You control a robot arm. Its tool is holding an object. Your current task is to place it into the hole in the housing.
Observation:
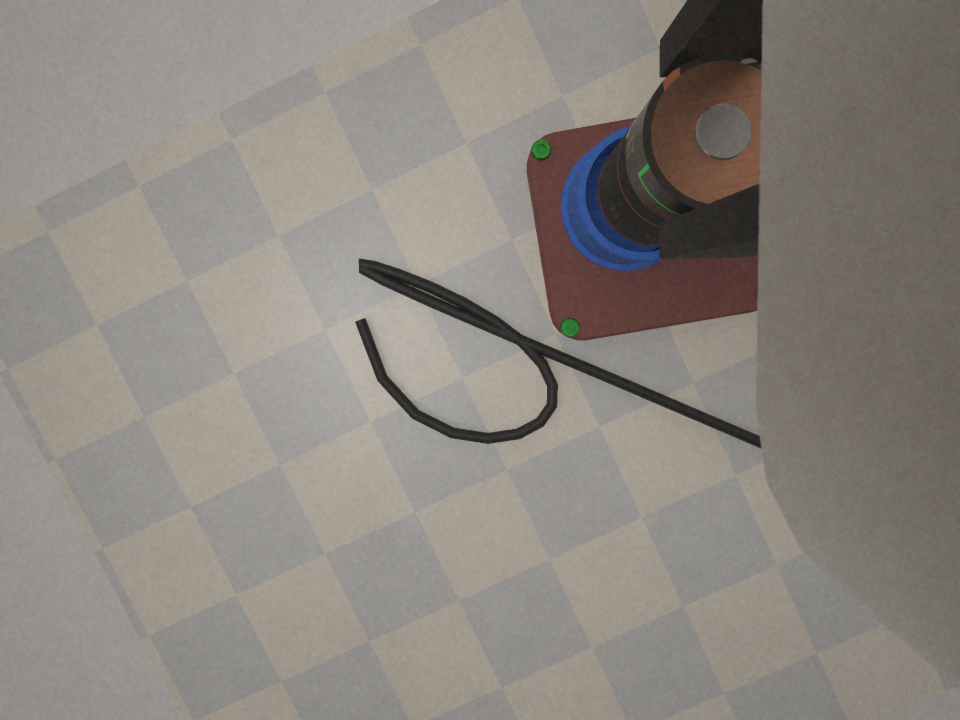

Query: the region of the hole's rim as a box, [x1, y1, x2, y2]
[585, 132, 704, 252]

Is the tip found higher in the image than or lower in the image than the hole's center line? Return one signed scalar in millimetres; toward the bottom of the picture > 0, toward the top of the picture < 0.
-0.3

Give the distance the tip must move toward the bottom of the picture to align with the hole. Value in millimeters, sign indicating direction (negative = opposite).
0.3

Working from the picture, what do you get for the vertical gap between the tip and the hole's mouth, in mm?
2.4

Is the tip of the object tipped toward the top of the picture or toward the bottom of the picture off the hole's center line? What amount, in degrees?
1.9° down

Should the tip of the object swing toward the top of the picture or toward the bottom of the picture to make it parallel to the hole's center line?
Up

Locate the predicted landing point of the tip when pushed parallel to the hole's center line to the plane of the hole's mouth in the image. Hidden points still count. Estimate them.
[650, 191]

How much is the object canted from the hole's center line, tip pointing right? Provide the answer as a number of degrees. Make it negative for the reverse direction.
0.2

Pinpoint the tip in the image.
[652, 190]

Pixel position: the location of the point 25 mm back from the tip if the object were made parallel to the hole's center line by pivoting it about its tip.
[675, 174]

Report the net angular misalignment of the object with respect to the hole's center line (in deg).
1.9
